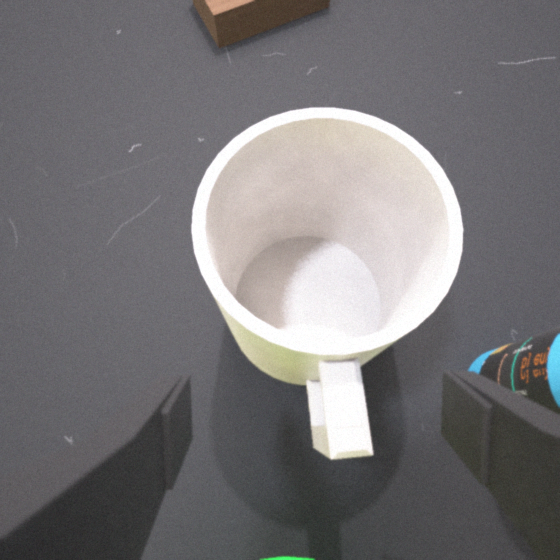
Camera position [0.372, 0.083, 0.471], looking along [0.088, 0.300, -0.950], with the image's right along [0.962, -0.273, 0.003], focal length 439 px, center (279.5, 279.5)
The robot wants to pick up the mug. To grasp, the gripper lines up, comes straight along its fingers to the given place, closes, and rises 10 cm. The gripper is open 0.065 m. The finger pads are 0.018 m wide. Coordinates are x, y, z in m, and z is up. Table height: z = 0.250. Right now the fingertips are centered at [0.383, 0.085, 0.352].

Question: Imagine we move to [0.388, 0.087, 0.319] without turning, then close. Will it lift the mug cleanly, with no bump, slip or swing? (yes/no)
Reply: yes

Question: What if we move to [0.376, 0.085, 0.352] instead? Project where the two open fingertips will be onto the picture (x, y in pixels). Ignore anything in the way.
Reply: [167, 413] and [417, 409]

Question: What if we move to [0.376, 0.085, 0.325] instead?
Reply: [186, 415] and [391, 412]

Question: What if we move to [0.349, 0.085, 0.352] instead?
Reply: [60, 444] and [316, 440]

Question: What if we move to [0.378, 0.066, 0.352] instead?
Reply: [189, 491] and [453, 486]

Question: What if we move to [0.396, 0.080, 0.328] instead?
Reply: [254, 414] and [462, 411]

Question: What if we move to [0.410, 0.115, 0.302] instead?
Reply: [268, 315] and [432, 312]

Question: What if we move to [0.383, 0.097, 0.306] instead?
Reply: [208, 379] and [385, 376]

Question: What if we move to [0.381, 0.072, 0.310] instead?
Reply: [219, 451] and [408, 448]
